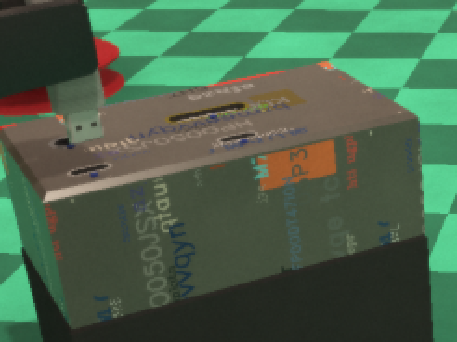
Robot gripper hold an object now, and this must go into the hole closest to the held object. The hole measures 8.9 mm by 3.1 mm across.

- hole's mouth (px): (89, 169)
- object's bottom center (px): (87, 140)
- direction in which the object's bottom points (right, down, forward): [0.12, 0.92, 0.38]
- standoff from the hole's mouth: 0.008 m
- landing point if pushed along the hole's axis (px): (94, 174)
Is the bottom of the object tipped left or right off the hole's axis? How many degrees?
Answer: right, 2 degrees
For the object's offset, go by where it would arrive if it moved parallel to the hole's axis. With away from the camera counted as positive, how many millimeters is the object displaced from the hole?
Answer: -4 mm
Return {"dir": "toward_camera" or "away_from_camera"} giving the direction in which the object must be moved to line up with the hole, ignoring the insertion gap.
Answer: {"dir": "away_from_camera"}
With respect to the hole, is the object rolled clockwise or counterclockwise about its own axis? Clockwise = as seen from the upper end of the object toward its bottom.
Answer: counterclockwise
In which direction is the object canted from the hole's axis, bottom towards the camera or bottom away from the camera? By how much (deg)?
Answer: towards, 9 degrees
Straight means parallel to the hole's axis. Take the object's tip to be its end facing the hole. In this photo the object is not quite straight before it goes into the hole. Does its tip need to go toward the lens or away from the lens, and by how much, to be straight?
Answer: Away from the lens, 9°
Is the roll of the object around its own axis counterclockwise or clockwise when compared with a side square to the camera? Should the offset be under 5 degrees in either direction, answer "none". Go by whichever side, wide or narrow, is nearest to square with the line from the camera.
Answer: counterclockwise
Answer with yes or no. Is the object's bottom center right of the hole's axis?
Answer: yes
